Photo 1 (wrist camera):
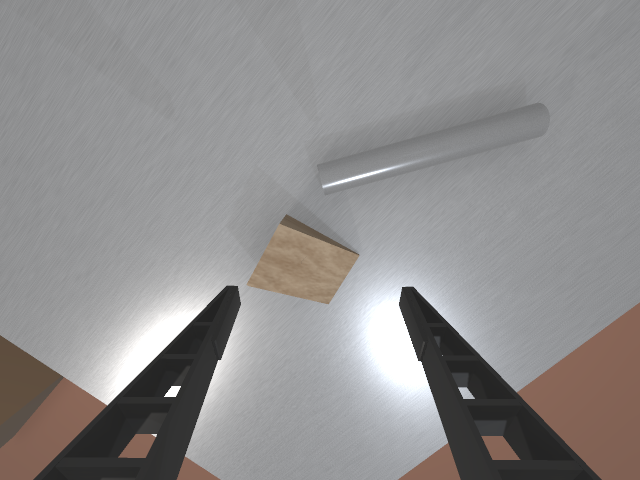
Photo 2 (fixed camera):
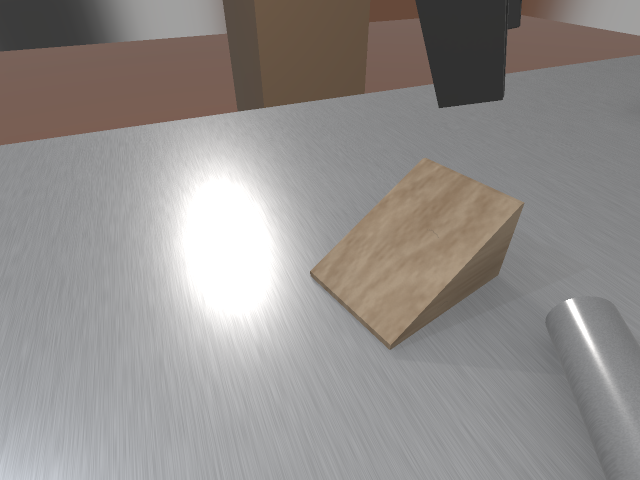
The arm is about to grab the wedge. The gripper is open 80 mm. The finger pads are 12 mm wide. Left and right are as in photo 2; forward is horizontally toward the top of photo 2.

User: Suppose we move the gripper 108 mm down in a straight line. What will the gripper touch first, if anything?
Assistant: The wedge
